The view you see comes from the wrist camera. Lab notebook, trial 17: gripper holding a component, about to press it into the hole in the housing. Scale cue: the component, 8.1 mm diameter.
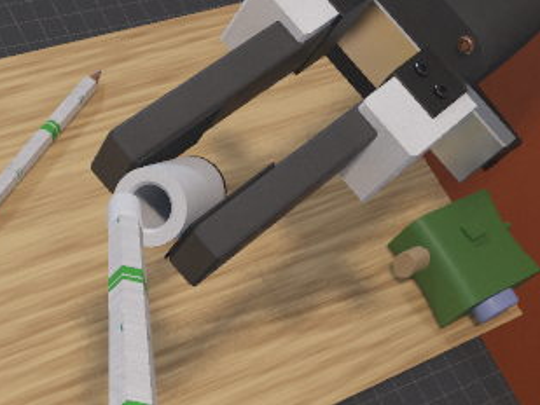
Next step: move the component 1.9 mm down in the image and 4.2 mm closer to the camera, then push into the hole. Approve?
Not yet. Tilt the component's tail end 20° up in the image and 18° farther from the camera, pivoting on its leading end. Then make that move, and guide it straight in.
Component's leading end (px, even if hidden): (124, 207)
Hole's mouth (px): (149, 207)
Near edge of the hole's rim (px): (168, 200)
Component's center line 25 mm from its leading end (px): (126, 246)
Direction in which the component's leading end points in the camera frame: [-0.03, -0.47, 0.88]
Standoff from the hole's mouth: 4.3 mm
